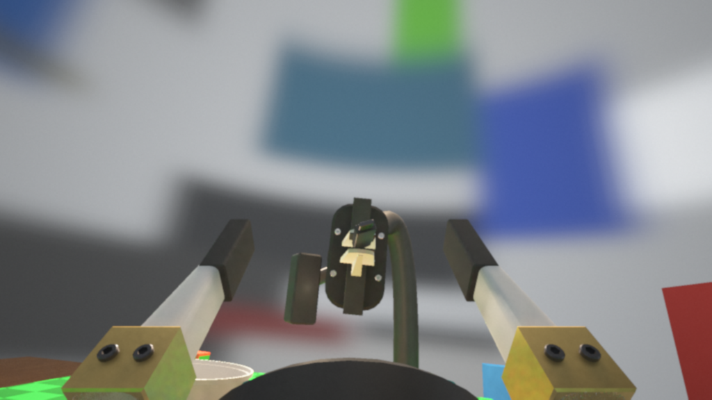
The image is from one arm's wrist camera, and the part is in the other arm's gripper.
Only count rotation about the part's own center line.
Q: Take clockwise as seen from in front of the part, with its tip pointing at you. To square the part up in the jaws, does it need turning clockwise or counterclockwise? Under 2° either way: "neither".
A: clockwise
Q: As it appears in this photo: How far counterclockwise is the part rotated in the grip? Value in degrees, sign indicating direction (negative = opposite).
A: 22
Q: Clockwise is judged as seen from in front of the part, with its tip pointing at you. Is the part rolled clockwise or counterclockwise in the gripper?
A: counterclockwise
